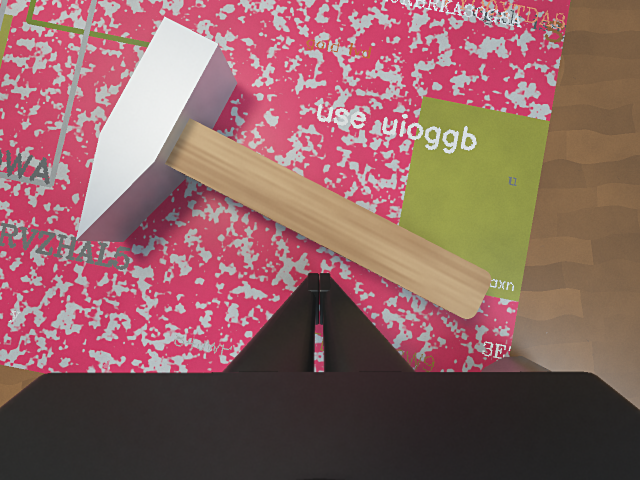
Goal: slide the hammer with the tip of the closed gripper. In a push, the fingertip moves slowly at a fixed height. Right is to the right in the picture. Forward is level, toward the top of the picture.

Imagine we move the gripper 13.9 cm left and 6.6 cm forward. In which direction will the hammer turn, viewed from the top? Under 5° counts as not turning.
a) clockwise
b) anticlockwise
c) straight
a
